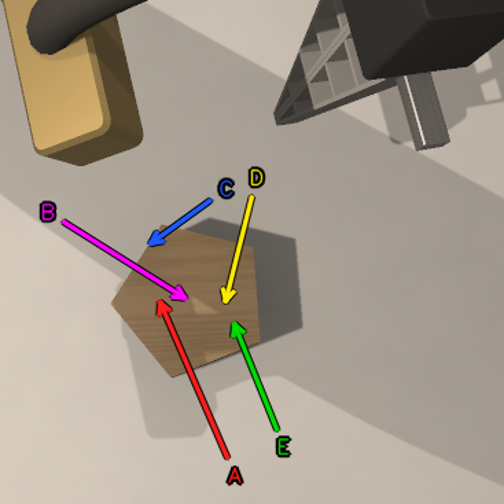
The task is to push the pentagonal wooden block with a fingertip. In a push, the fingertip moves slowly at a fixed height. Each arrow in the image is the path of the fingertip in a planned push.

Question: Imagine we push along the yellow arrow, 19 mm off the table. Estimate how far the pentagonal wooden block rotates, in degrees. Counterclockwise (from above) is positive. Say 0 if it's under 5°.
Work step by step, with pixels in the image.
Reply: The push goes from [251, 197] to [225, 301].
In the image, it goes mostly down.
The center of mass is at [192, 301].
The push's line passes right of the center of mass.
Pushing down, right of the center of mass, turns it clockwise.
Answer: -28
